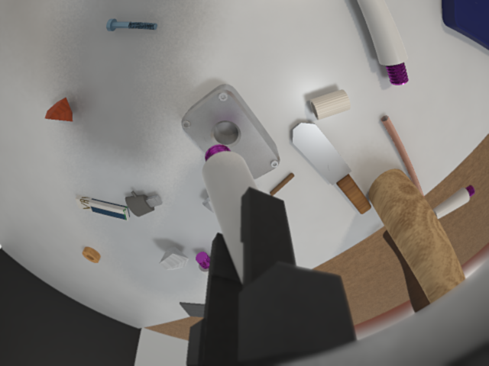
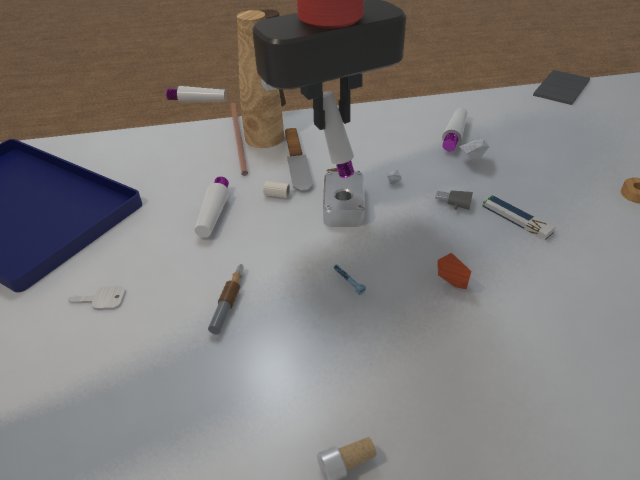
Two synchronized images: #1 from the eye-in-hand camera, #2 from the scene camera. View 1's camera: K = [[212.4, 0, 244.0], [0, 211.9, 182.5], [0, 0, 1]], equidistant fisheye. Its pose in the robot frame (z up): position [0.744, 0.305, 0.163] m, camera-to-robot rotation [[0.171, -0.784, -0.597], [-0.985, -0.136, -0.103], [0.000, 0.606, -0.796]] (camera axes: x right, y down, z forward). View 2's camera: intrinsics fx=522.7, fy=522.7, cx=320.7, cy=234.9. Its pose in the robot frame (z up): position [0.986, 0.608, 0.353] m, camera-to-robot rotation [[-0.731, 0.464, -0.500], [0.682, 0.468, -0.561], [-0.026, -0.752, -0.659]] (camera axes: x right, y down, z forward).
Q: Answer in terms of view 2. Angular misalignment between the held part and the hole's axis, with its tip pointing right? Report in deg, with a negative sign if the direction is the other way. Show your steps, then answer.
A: Tip at [346, 174]
50 mm back along its center line: [333, 127]
If it were straight, that would be at [347, 129]
The difference has a component of 13.7 px left
At about 1.08 px/mm, that's 13.7 / 1.08 = 12.7 mm
Its tail end leans asin(12.7 / 50) = 15° that way, so its tip points right
So: 15
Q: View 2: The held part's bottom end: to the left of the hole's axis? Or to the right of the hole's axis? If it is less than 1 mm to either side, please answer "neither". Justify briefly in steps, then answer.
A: Tip at [346, 174], hole at [343, 194]
Gap along the axis ≈ 24.5 mm
Pushed straight in, it lands at [346, 194]
Its miss has a component of 3.3 px right
Scale that way ≈ 0.99 px/mm
Offset = 3.3 / 0.99 = 3.3 mm
So: right
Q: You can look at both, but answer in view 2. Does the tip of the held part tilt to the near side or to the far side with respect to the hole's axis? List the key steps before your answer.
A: If it were straight, the held part would be seen about 55° from end-on
It's seen about 64° from end-on
Its tail end leans 64 - 55 = 9° to the far side, so its tip points to the near side
So: near side
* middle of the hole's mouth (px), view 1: [225, 134]
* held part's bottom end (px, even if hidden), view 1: [218, 156]
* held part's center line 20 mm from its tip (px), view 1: [225, 174]
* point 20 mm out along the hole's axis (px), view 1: [223, 149]
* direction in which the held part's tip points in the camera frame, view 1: [-0.28, -0.55, 0.78]
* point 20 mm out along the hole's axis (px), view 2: [343, 178]
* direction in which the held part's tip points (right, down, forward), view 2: [0.27, 0.81, 0.52]
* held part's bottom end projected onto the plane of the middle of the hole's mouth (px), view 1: [222, 137]
